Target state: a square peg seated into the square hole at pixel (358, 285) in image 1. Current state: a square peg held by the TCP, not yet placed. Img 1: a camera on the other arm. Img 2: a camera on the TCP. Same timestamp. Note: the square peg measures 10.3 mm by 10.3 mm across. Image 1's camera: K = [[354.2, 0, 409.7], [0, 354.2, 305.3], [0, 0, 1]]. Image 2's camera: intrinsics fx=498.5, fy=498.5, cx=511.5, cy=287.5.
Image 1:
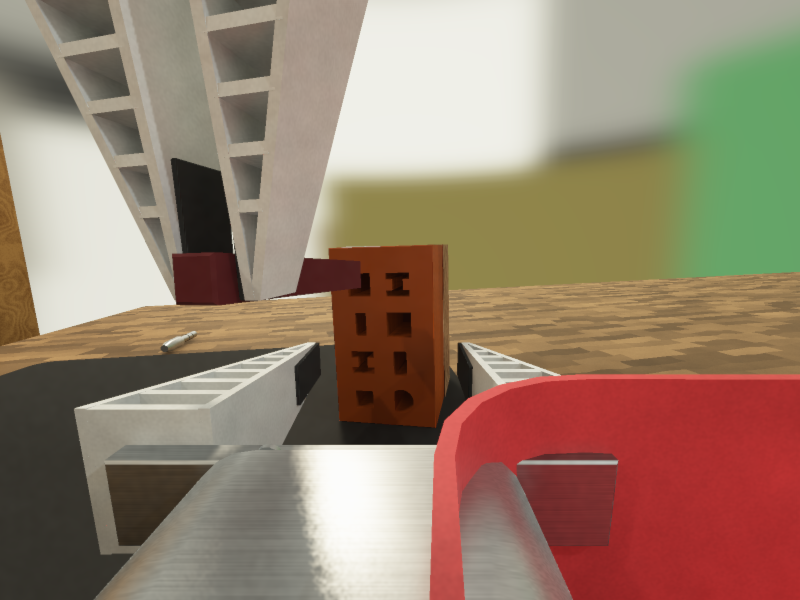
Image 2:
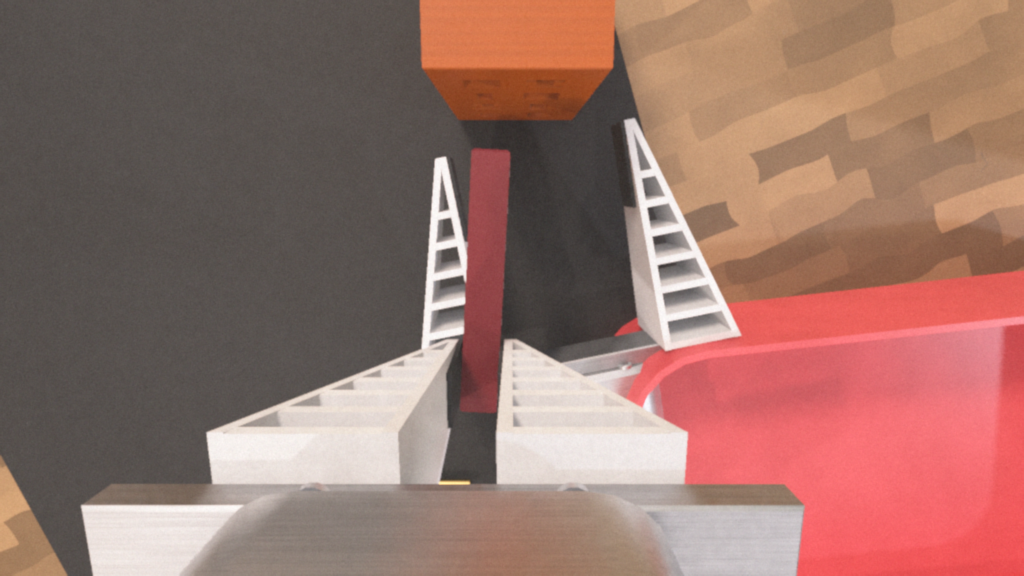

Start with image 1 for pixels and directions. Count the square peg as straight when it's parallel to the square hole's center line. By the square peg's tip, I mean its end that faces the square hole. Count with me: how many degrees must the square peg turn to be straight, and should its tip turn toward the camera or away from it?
2 degrees, away from the camera.
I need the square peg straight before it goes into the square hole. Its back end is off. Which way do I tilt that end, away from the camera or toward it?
Toward the camera.
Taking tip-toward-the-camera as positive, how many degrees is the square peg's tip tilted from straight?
2 degrees
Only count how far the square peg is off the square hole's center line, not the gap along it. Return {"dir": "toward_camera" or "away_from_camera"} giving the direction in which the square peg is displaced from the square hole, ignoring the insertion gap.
{"dir": "toward_camera"}
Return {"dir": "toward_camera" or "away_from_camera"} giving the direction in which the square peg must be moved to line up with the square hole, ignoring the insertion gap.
{"dir": "away_from_camera"}
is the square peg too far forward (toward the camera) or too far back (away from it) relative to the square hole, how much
too far forward, 4.2 mm
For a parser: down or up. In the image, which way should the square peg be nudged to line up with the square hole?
down
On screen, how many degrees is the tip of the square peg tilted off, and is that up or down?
4°, down
